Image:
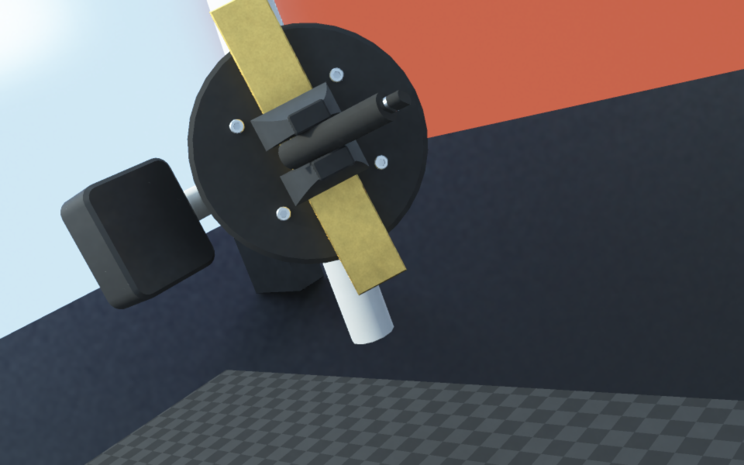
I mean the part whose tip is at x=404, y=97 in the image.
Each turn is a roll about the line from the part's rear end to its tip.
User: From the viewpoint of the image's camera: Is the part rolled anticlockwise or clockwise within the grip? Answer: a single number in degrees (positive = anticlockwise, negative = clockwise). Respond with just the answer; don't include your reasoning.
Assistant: -32
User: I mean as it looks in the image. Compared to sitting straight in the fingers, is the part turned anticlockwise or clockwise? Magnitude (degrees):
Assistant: Clockwise, 32°
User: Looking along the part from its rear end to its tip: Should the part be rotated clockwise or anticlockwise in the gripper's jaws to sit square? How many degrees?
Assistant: Clockwise, 32°
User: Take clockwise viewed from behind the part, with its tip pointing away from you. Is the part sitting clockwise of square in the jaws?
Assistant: No
